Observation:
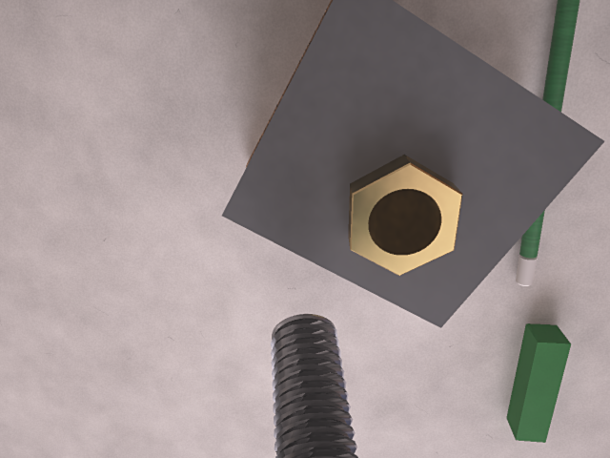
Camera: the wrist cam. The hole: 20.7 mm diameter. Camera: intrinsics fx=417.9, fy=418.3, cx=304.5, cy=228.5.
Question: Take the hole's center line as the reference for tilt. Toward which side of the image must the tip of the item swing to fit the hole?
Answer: Right
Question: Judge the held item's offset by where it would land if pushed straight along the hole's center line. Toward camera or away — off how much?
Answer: 27 mm away from the camera.
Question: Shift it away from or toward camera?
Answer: Toward
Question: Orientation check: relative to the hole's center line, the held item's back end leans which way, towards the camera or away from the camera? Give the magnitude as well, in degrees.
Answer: 17 deg away
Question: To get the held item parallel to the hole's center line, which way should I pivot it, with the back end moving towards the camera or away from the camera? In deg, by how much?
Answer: 17 deg towards
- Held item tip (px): (303, 333)
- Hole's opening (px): (404, 223)
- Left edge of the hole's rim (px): (368, 227)
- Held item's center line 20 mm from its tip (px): (310, 396)
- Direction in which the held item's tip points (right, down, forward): [-0.09, -0.64, 0.76]
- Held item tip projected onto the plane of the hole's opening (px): (304, 314)
